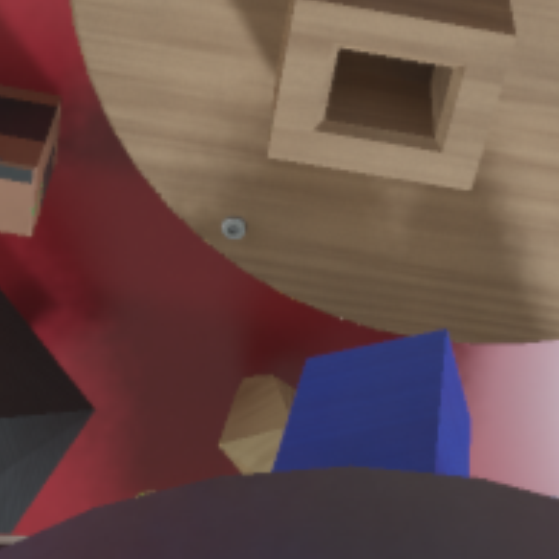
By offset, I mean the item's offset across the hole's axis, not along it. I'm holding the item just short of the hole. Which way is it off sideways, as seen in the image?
Left.

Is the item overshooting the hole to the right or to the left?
left

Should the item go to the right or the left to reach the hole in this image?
The right

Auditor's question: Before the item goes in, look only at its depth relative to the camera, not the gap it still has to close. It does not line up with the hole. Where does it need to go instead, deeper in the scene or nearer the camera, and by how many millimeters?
Nearer the camera, 5 mm

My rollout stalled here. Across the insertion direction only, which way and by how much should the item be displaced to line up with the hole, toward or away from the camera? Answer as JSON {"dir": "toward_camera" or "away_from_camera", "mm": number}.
{"dir": "toward_camera", "mm": 5}

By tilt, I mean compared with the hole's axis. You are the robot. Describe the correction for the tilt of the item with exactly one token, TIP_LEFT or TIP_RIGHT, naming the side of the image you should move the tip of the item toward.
TIP_LEFT

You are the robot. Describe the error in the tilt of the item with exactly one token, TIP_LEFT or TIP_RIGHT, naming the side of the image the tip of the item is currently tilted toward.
TIP_RIGHT

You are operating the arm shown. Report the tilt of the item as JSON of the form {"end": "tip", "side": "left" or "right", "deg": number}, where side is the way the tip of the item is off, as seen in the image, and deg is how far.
{"end": "tip", "side": "right", "deg": 5}

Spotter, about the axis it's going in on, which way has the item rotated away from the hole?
Counterclockwise

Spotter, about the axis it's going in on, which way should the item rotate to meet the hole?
Clockwise

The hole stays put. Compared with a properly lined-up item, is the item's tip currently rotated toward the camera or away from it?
The tip is rotated 17° away from the camera.

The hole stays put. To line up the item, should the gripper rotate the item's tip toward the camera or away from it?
Rotate the tip 17° toward the camera.
